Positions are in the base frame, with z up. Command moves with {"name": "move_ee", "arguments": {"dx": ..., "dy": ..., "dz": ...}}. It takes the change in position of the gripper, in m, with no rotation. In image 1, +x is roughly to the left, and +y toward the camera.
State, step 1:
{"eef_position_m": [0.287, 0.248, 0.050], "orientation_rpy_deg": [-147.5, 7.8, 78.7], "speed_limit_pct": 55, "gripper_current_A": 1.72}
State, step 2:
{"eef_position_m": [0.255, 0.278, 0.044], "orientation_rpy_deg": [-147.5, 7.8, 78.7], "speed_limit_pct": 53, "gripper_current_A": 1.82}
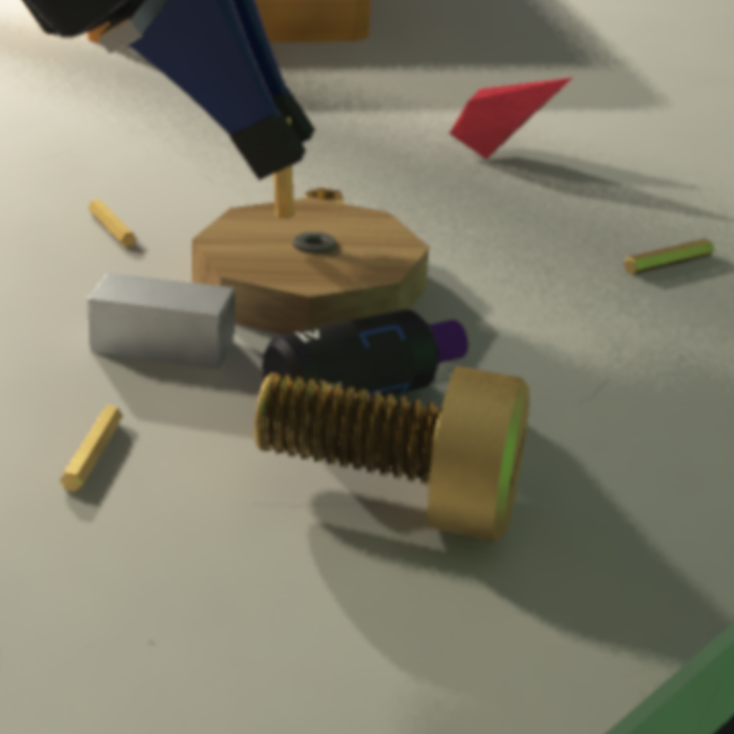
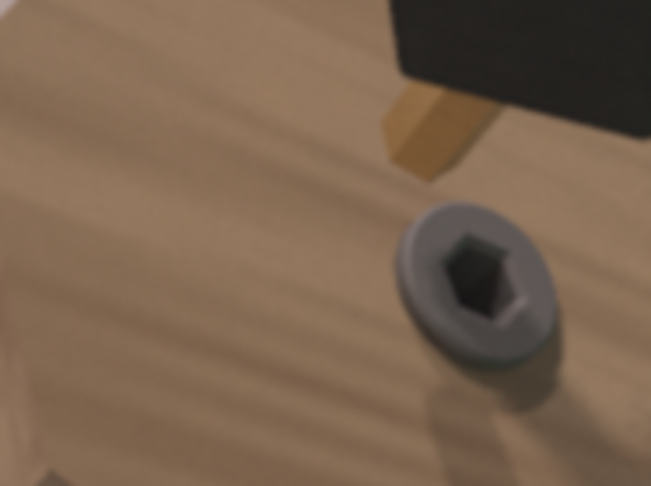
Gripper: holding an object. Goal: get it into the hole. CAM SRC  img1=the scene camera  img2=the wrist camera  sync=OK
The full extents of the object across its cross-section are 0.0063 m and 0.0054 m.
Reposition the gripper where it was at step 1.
{"name": "move_ee", "arguments": {"dx": 0.032, "dy": -0.030, "dz": 0.006}}
